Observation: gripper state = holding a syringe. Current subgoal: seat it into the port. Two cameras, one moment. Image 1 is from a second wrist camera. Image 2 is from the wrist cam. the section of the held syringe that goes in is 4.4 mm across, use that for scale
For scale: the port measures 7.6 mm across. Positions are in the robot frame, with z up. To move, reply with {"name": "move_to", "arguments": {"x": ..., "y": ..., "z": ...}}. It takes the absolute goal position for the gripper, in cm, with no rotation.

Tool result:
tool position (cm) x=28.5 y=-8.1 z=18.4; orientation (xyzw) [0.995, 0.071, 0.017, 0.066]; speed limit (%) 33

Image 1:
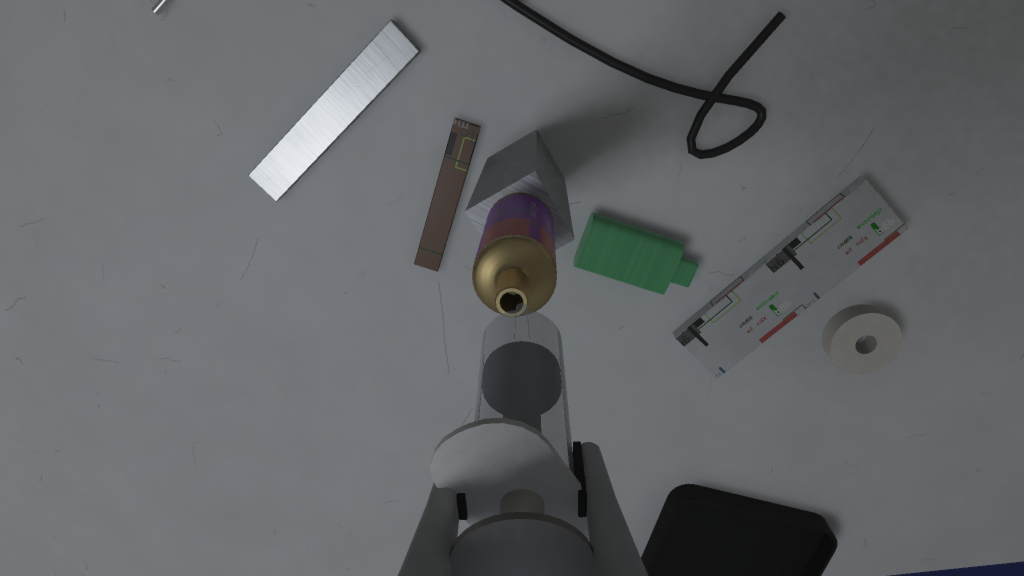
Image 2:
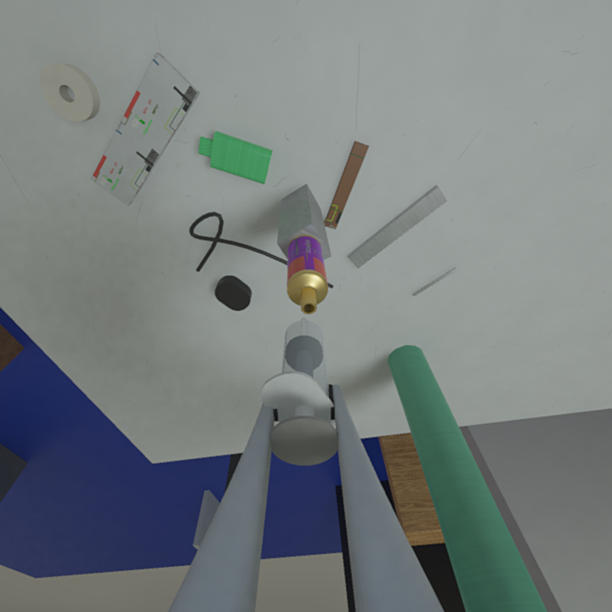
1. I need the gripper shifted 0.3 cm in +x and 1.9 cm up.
{"name": "move_to", "arguments": {"x": 28.8, "y": -8.1, "z": 20.3}}
